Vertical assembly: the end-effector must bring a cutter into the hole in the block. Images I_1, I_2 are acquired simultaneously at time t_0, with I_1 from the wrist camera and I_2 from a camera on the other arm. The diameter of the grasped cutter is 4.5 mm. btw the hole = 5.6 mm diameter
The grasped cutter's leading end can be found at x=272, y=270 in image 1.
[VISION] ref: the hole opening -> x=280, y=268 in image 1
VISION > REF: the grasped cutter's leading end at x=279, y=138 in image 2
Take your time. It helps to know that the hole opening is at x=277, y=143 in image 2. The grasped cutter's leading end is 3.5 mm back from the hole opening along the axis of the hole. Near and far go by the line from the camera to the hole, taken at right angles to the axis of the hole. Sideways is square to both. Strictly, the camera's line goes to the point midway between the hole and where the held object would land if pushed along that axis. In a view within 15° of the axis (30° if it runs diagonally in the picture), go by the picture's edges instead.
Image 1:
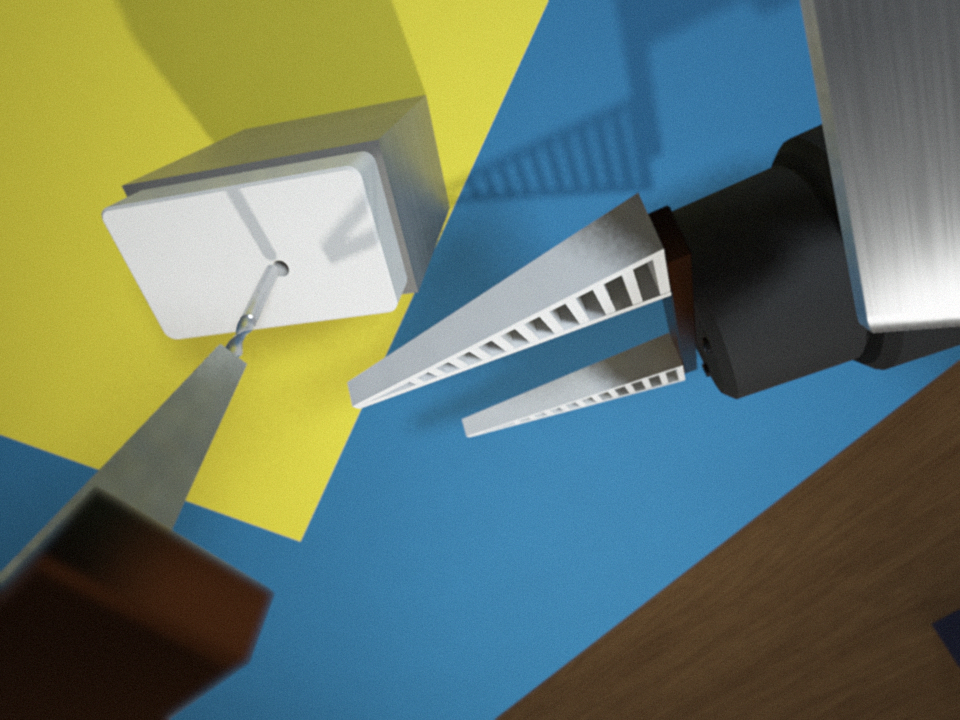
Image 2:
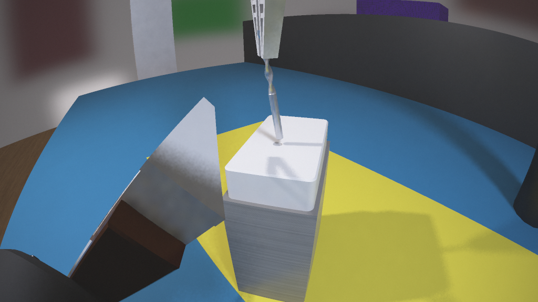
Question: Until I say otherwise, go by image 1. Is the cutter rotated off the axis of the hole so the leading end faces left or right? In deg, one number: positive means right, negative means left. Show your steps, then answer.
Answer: Leading end at x=272, y=270
30 mm back along its center line: x=246, y=323
If it were straight, that would be at x=230, y=314
The difference has a component of 18.1 px right
At about 3.88 px/mm, that's 18.1 / 3.88 = 4.7 mm
Its tail end leans asin(4.7 / 30) = 9° that way, so its leading end points left
=> -9
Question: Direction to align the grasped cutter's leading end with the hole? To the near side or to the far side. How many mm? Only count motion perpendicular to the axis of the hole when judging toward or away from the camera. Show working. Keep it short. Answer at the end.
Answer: Image 1: leading end at x=272, y=270, hole at x=280, y=268
Image 2: leading end at x=279, y=138, hole at x=277, y=143
Let g be the gap along the axis, d the offset away from image 1's camera, and s the offset to the right in image 1
s ≈ -1.3 mm
In image 1 it looks 1.8 mm out along the axis: 0.55 g + 0.84 d + 0.01 s = 1.8
In image 2 it looks 3.3 mm out along the axis: 0.9 g + 0.41 d - 0.14 s = 3.3
Solving: g = 3.5 mm, d = -0.2 mm
=> Far side, 0.2 mm
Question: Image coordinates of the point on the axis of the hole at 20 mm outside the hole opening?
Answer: x=254, y=295
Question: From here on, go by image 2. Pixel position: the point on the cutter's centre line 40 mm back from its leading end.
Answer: x=268, y=74
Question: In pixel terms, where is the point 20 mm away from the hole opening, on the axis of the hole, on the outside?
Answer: x=277, y=112
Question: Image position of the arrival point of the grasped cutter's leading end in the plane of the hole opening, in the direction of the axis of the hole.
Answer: x=279, y=143
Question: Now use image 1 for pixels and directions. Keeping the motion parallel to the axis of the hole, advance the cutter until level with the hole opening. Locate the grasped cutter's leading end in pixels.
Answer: x=277, y=265
